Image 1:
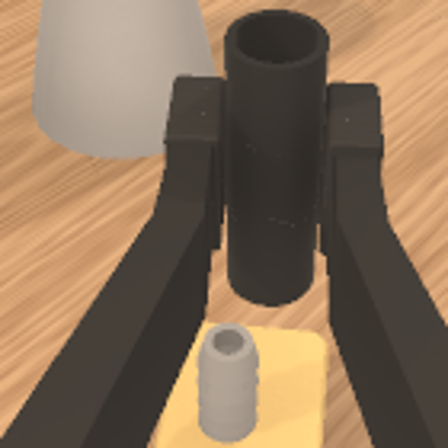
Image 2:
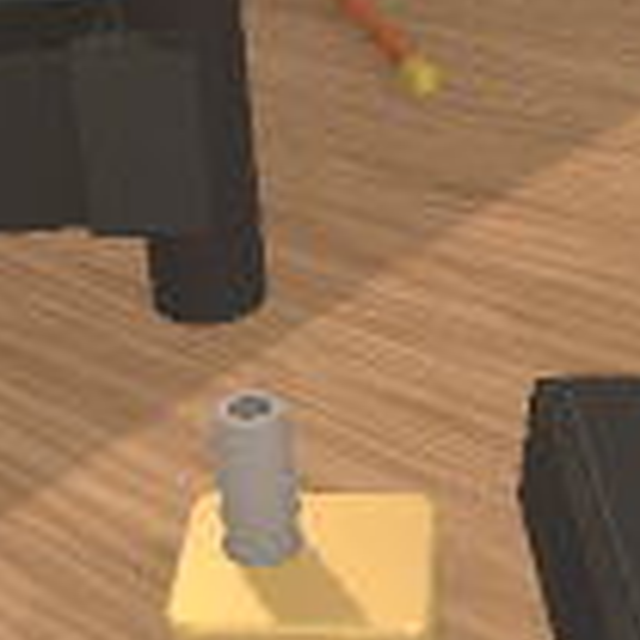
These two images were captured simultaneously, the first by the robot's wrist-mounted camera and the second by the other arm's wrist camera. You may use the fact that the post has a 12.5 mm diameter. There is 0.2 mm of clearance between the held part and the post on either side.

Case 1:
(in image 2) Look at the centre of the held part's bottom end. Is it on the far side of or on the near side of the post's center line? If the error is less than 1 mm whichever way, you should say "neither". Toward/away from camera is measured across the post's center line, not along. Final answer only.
Near side
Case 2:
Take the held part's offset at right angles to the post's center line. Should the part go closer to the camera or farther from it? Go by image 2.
Farther
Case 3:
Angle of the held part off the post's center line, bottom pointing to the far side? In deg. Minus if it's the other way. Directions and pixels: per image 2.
-1
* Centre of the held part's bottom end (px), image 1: (270, 274)
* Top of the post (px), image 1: (228, 341)
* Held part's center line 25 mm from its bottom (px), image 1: (273, 170)
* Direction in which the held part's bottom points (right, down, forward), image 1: [-0.03, 0.77, 0.63]
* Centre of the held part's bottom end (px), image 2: (210, 298)
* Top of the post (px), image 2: (249, 407)
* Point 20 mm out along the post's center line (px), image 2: (236, 288)
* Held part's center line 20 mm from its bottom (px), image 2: (195, 164)
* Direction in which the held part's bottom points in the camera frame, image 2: [0.10, 0.87, 0.48]
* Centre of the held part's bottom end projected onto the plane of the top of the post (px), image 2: (225, 437)
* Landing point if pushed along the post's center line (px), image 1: (267, 355)
